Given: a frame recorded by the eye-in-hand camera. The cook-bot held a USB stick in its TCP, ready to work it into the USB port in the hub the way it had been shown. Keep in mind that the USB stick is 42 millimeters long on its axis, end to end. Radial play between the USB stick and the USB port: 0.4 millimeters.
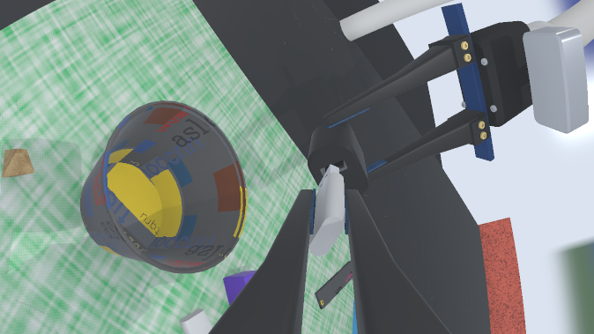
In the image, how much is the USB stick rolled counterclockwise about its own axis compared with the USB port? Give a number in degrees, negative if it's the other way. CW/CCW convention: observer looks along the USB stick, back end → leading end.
40
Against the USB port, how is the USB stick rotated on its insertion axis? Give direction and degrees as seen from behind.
Anticlockwise 40°
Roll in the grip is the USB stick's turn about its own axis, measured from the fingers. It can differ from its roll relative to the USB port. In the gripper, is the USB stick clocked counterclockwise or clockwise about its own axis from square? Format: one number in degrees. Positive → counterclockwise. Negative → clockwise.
-26
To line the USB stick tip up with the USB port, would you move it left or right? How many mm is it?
Right, 2.2 mm
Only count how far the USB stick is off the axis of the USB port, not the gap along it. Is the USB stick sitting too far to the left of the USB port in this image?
Yes
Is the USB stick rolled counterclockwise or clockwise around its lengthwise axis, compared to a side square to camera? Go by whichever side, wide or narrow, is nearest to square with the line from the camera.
Clockwise
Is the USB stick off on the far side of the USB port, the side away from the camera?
No
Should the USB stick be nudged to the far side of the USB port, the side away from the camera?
Yes
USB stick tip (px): (328, 176)
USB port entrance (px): (333, 168)
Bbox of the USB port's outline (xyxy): [319, 159, 347, 177]
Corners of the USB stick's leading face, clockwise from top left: (330, 163), (339, 167), (327, 189), (318, 185)
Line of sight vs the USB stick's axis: 29°
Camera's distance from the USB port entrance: 16.3 cm
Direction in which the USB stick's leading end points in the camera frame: [0.00, -0.41, 0.91]
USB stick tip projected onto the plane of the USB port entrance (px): (329, 161)
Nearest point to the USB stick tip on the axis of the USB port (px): (333, 184)
